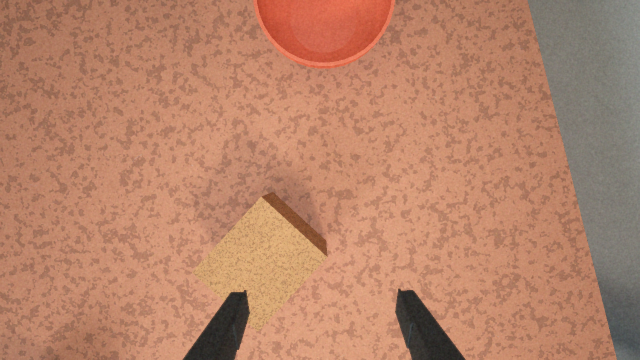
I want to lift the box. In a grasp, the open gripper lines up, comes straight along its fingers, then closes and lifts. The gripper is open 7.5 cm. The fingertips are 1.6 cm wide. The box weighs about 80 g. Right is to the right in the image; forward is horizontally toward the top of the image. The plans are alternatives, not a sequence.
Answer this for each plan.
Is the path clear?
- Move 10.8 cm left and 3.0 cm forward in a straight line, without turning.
Yes.
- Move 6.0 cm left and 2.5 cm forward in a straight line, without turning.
Yes.
